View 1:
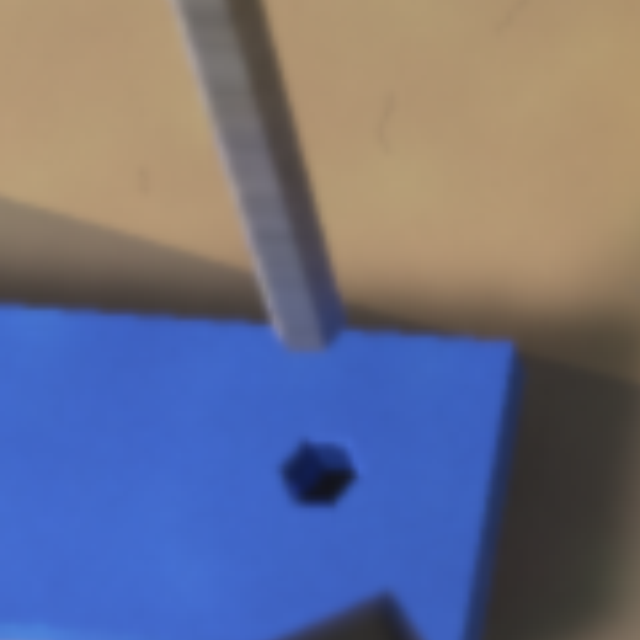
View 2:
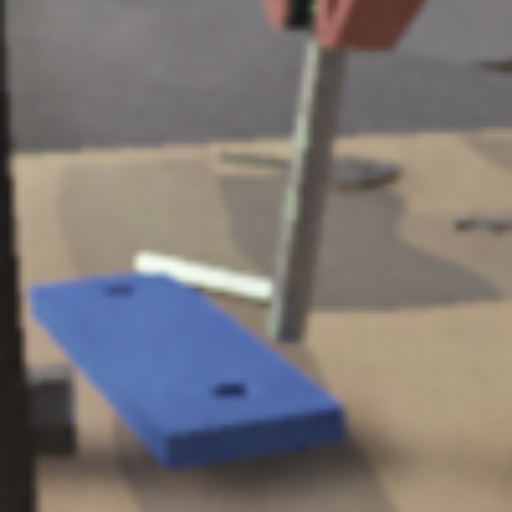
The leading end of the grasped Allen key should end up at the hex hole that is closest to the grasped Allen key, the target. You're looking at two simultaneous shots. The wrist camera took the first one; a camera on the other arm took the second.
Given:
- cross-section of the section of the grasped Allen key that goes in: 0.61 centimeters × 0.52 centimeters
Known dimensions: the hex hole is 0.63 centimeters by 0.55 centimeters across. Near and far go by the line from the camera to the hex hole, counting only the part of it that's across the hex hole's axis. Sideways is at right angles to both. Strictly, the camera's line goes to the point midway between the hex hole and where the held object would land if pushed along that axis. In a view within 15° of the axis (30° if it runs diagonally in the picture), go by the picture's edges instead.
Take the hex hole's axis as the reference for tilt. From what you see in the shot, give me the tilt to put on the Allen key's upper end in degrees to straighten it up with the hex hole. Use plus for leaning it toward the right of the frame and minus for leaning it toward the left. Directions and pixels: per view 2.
-9°

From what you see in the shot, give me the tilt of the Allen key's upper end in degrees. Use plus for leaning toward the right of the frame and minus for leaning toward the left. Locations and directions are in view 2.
9°

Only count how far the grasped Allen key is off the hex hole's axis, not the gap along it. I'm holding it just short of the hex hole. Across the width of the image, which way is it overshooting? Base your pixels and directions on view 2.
To the right.

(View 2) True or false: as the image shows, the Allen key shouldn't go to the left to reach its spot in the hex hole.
False

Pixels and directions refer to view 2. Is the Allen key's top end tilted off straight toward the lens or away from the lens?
Toward the lens, 2 degrees.

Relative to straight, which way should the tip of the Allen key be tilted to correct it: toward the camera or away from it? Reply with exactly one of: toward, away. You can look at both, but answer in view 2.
toward

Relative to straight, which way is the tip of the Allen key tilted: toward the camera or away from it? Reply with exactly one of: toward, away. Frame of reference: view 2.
away

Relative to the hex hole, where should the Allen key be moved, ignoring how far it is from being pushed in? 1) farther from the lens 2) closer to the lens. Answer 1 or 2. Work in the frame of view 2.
2
